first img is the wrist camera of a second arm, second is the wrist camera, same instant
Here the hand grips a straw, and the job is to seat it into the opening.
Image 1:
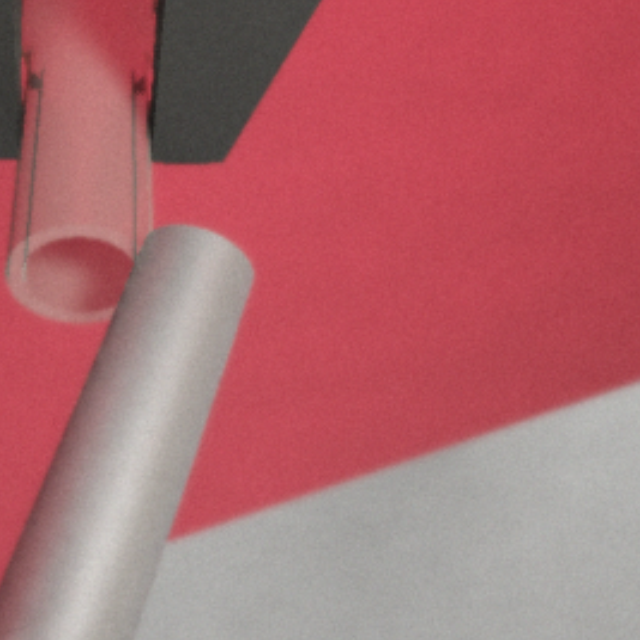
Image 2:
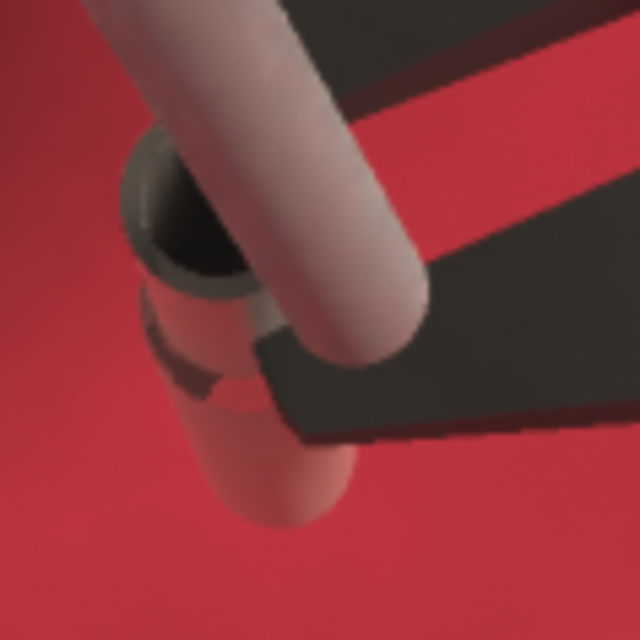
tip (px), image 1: (197, 262)
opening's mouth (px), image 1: (79, 276)
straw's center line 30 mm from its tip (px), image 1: (77, 581)
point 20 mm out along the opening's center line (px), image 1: (72, 460)
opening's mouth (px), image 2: (215, 199)
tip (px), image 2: (356, 294)
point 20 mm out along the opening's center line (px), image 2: (198, 131)
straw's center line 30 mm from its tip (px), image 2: (228, 80)
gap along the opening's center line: 3.6 mm
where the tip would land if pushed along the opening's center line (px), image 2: (356, 304)
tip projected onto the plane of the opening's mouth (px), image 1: (195, 233)
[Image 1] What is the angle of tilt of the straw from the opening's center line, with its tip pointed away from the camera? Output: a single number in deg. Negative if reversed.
-7
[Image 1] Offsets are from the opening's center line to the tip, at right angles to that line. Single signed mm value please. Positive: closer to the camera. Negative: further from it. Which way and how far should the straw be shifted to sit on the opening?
-5.8
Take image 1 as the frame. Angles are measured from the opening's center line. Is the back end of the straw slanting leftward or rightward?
It slants leftward.
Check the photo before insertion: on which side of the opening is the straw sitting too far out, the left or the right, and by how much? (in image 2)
The right, 9.7 mm
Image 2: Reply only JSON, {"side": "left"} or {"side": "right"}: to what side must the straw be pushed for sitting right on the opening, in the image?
{"side": "left"}
